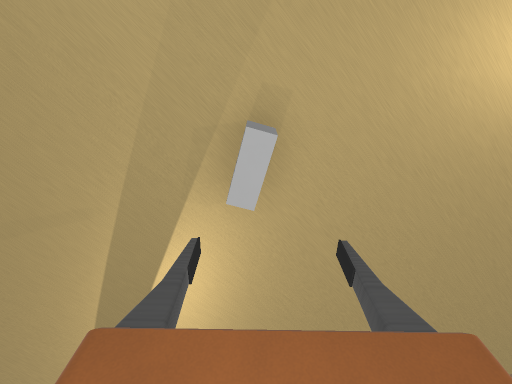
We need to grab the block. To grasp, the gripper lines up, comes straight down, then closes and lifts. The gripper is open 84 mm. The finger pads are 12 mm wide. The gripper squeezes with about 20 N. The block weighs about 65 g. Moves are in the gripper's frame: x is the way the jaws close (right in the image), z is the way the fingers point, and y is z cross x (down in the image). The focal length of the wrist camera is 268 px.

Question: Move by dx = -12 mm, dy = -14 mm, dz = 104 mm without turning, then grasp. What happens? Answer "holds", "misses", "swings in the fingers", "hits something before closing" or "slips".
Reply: holds

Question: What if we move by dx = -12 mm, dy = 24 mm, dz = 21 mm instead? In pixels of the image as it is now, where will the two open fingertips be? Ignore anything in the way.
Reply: (192, 254) and (308, 256)

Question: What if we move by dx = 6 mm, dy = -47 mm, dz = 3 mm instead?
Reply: (206, 171) and (358, 174)

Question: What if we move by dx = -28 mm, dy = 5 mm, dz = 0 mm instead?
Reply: (155, 250) and (291, 252)

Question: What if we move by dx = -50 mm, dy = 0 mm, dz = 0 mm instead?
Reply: (119, 243) and (256, 245)

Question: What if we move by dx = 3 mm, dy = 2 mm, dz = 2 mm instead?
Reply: (206, 245) and (340, 247)

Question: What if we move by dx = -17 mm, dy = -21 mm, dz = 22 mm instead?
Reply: (179, 197) and (307, 199)

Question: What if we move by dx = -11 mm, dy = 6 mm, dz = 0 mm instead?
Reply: (183, 252) and (318, 254)

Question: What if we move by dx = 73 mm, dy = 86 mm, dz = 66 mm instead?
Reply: (294, 278) and (380, 280)
